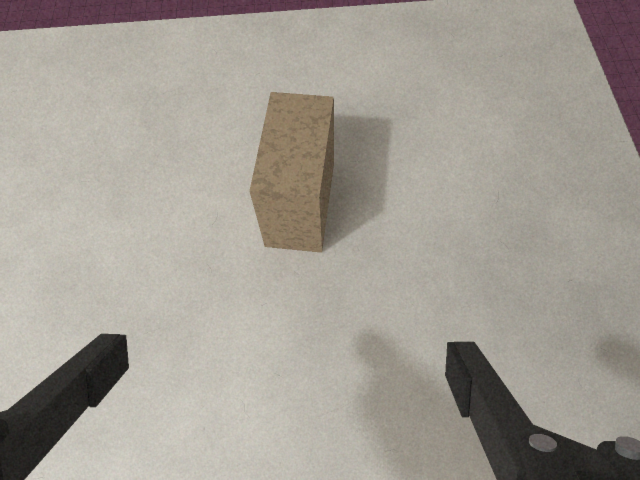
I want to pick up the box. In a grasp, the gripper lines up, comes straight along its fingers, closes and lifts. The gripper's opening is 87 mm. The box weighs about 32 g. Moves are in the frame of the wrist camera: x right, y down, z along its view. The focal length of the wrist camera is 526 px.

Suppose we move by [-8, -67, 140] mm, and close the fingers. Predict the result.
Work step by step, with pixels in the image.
Open fingertips: [207, 172] and [368, 174]
Their height above the table: 38 mm
Way in: clear.
The fingers overlap it by 35 mm from their tips.
Width at the pads: 35 mm
Once gripped, the pads press on it about 5° from head-on.
Weight: about 32 g
Center of mass: [297, 175]
The pads can hold that.
Answer: It's held firmly, and lifts cleanly.

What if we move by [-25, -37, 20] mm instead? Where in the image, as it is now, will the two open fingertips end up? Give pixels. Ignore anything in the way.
[70, 220] and [348, 224]

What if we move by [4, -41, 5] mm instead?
[147, 202] and [454, 206]
